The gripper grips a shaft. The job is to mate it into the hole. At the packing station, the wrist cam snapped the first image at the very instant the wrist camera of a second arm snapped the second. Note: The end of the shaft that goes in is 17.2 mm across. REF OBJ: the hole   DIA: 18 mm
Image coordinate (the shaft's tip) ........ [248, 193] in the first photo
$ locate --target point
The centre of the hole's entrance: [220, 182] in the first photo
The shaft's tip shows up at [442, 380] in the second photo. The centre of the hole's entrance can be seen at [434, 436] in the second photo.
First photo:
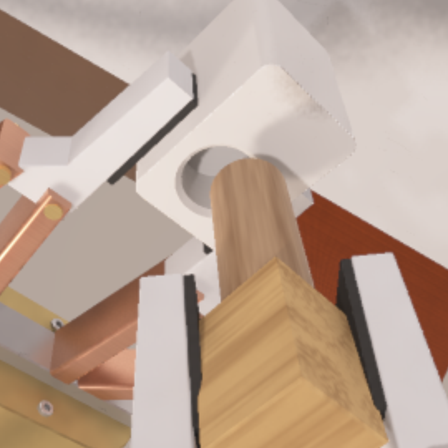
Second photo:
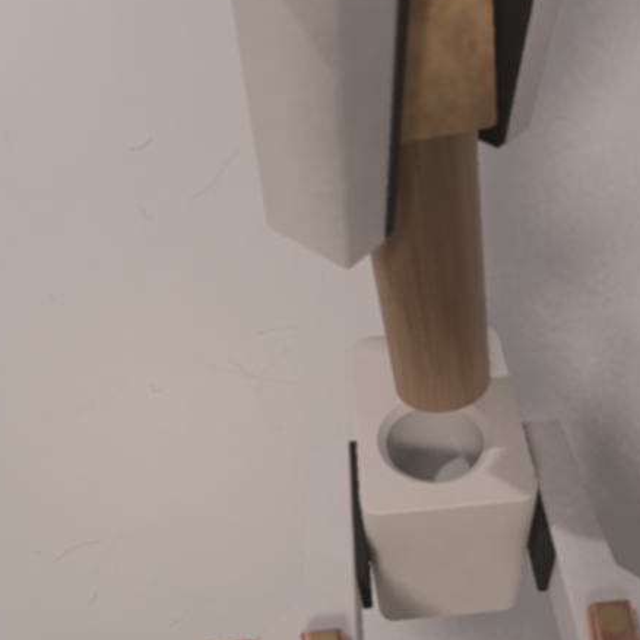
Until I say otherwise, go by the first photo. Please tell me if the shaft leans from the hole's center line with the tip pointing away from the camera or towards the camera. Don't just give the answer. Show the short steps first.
If it were straight, the shaft would be seen about 36° from end-on
It's seen about 29° from end-on
Its rear end leans 36 - 29 = 7° towards the camera, so its tip points away from the camera
Answer: away

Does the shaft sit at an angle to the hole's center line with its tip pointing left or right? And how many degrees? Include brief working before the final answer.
Tip at [248, 193]
50 mm back along its center line: [275, 336]
If it were straight, that would be at [269, 362]
The difference has a component of 7.9 px right
At about 5.79 px/mm, that's 7.9 / 5.79 = 1.4 mm
Its rear end leans asin(1.4 / 50) = 2° that way, so its tip points left
Answer: 2° left

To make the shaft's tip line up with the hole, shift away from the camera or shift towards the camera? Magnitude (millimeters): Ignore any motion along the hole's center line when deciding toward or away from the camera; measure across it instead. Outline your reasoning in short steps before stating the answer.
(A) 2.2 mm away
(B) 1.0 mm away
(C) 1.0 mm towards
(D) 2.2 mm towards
The first photo: tip at [248, 193], hole at [220, 182]
The second photo: tip at [442, 380], hole at [434, 436]
Let g be the gap along the axis, d the offset away from the first photo's camera, and s the offset to the right in the first photo
s ≈ 6.2 mm
In the first photo it looks 2.8 mm out along the axis: 0.58 g + 0.81 d - 0.02 s = 2.8
In the second photo it looks 10.1 mm out along the axis: 0.64 g - 0.42 d + 0.64 s = 10.1
Solving: g = 8.1 mm, d = -2.2 mm
Answer: A
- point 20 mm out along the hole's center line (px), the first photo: [224, 237]
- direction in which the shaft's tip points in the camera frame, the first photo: [-0.07, -0.61, 0.79]
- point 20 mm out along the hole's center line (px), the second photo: [432, 355]
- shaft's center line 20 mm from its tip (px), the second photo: [430, 283]
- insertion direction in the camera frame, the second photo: [0.05, 0.63, 0.78]
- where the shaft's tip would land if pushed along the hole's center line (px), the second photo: [442, 410]
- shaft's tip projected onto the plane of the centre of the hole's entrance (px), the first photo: [246, 172]

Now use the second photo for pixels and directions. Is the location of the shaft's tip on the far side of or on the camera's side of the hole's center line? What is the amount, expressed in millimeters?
6.4 mm to the far side

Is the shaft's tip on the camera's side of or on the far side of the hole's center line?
far side
